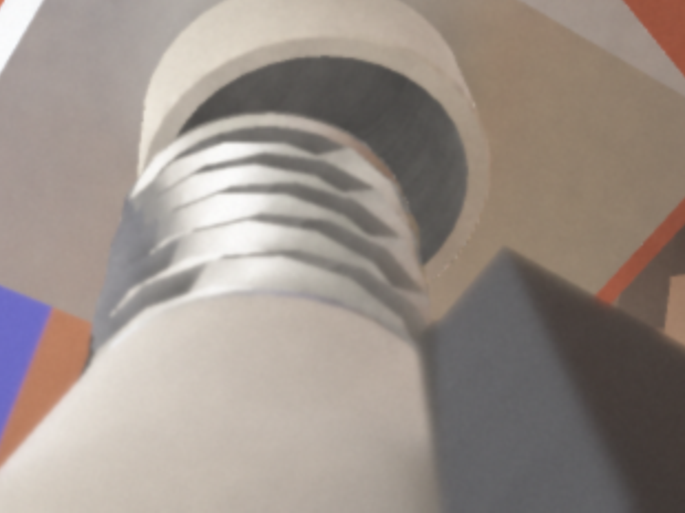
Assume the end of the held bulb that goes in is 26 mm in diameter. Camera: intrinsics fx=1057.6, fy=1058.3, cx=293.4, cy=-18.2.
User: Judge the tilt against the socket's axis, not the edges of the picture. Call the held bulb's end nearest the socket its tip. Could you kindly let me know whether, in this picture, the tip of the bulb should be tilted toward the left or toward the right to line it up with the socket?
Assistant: The tip should be tilted toward the left.

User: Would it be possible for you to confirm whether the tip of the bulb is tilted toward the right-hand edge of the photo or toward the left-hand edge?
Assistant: It is tilted toward the right-hand edge.

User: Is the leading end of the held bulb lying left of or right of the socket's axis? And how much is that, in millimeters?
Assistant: 5 mm left

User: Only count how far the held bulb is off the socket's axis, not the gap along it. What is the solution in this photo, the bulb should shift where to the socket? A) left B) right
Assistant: B

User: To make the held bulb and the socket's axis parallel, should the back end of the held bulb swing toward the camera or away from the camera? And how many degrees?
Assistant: 6 degrees away

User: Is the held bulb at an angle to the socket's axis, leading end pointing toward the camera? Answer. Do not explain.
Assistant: no

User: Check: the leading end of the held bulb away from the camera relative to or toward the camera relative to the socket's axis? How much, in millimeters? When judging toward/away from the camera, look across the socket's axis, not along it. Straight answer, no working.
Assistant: 3 mm away

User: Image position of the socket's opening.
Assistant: (316, 190)

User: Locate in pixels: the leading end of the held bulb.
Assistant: (268, 235)

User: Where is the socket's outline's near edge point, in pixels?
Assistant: (302, 57)

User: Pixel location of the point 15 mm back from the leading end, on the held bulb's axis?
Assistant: (265, 350)

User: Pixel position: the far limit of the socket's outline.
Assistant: (328, 307)

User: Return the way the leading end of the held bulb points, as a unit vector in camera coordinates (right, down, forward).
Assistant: [-0.01, -0.34, 0.94]

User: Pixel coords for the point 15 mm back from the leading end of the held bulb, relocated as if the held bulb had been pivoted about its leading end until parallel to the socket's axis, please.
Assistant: (278, 365)
